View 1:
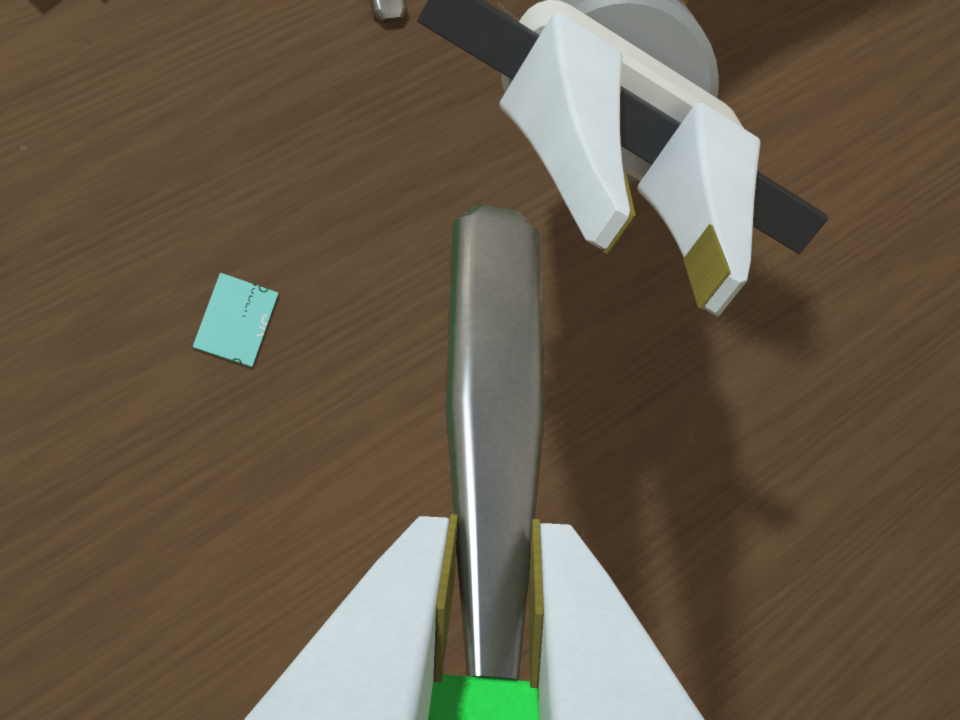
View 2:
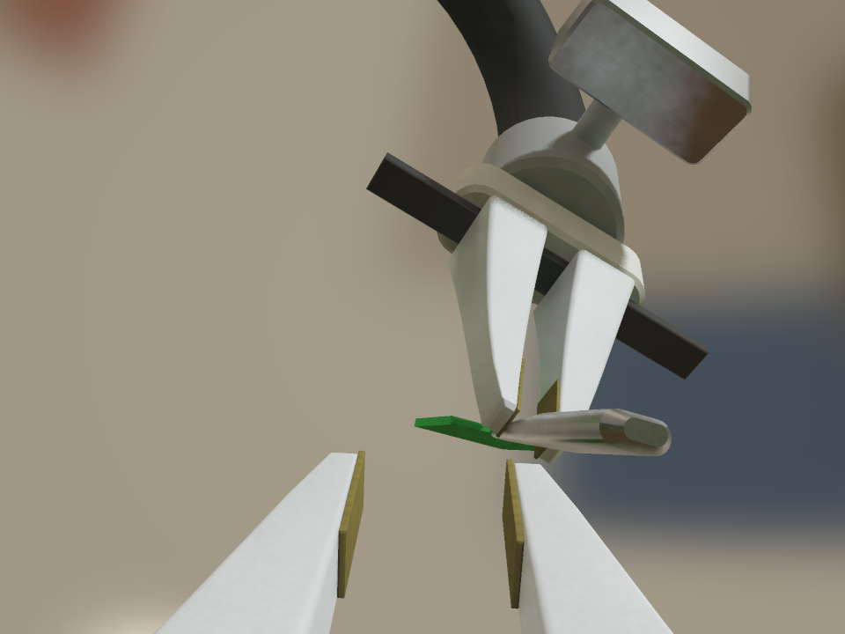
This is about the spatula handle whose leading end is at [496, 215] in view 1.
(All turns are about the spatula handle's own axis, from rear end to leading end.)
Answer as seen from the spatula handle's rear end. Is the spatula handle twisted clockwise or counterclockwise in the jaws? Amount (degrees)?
Clockwise, 15 degrees
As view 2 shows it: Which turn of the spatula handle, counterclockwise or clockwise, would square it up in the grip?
Clockwise
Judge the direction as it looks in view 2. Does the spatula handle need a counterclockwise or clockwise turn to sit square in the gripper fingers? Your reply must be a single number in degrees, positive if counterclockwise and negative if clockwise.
-15
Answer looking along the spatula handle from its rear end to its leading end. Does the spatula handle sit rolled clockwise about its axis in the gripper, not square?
Yes
